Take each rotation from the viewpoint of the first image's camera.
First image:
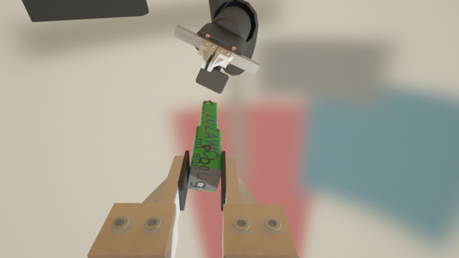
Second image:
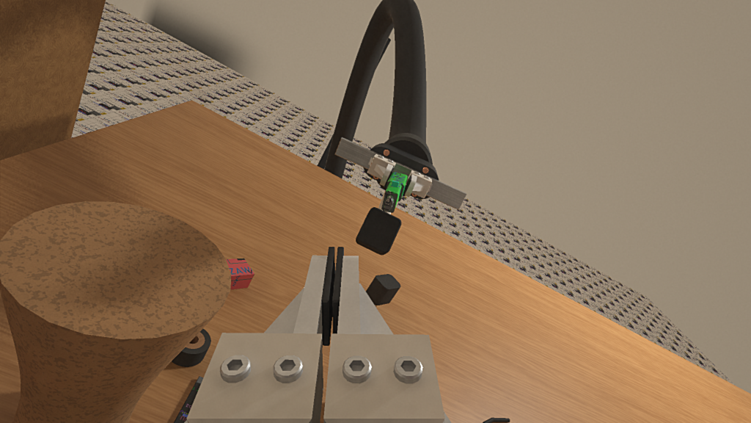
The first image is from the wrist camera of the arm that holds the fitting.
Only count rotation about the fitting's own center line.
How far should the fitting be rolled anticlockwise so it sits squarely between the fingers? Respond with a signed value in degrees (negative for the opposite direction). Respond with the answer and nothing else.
11
